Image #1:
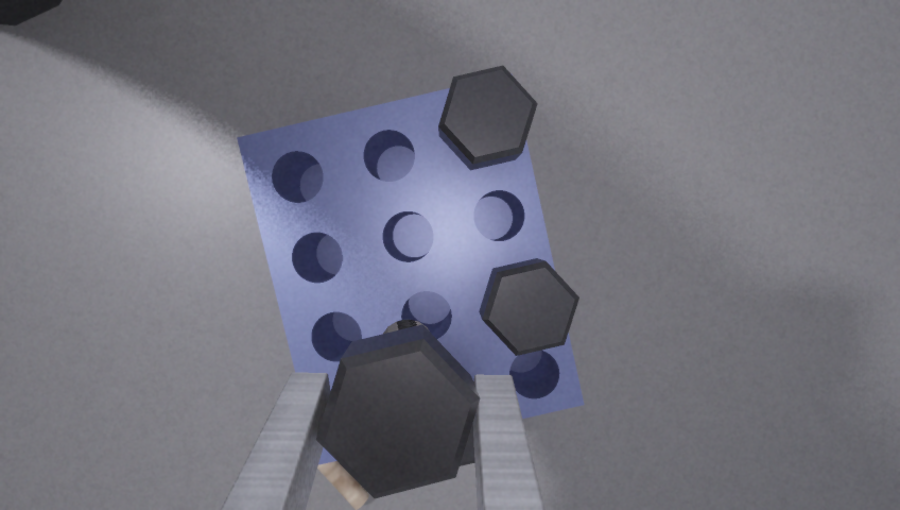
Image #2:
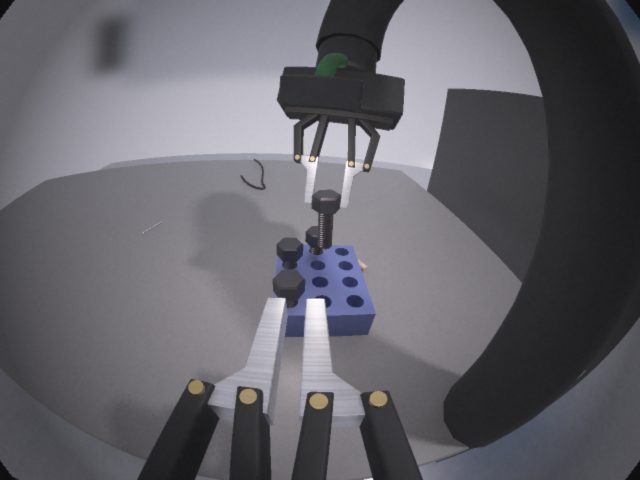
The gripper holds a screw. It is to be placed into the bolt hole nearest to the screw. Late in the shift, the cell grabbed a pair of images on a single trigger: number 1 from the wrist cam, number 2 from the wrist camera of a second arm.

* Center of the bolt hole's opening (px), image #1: [426, 316]
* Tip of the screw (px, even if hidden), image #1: [406, 345]
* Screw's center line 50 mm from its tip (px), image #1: [400, 402]
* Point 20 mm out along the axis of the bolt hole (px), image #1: [423, 328]
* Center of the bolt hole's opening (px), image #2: [318, 265]
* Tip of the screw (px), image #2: [324, 245]
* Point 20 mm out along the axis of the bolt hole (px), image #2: [319, 250]
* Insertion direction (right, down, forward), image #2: [-0.09, 0.85, 0.53]
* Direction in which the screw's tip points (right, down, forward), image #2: [-0.02, 0.84, 0.54]
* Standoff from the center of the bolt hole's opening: 25.0 mm
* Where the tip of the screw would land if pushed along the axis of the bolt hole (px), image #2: [322, 263]
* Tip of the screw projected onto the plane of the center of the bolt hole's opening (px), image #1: [413, 327]
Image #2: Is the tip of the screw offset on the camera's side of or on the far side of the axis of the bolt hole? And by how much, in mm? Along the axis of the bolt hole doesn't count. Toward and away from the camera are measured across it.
Far side, 3.6 mm
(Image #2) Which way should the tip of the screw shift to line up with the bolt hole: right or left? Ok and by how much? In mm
Left, 5.0 mm
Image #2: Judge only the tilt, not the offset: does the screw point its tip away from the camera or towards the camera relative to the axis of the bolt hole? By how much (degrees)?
Away, 1°
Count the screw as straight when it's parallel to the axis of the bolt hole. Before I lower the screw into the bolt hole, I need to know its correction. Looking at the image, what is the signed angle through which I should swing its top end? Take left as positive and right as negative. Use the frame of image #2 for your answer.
-4°
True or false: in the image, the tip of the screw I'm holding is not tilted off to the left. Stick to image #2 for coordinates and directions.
True
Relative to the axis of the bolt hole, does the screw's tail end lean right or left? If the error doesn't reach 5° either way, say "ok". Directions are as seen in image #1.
ok
